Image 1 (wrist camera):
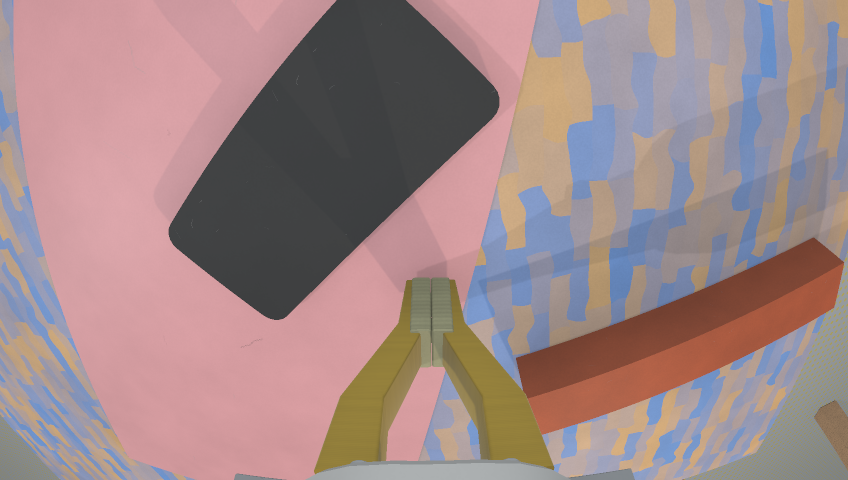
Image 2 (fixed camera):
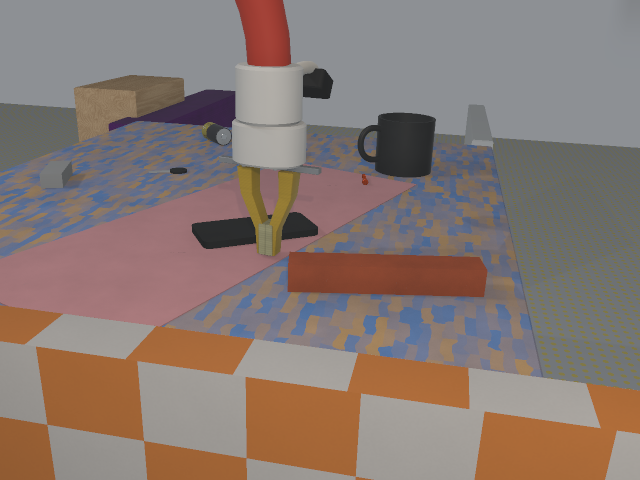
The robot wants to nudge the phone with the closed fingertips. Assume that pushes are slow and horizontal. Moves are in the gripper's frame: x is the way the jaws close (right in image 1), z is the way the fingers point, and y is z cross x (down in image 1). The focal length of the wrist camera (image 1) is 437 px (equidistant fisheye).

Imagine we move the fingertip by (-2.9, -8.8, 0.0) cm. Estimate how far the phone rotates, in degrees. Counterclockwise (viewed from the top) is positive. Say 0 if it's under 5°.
37

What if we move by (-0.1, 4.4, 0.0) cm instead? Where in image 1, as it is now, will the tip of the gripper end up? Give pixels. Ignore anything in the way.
(429, 368)

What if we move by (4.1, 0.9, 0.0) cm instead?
(522, 309)

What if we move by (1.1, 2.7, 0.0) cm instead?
(454, 342)

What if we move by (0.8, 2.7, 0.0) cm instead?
(449, 342)
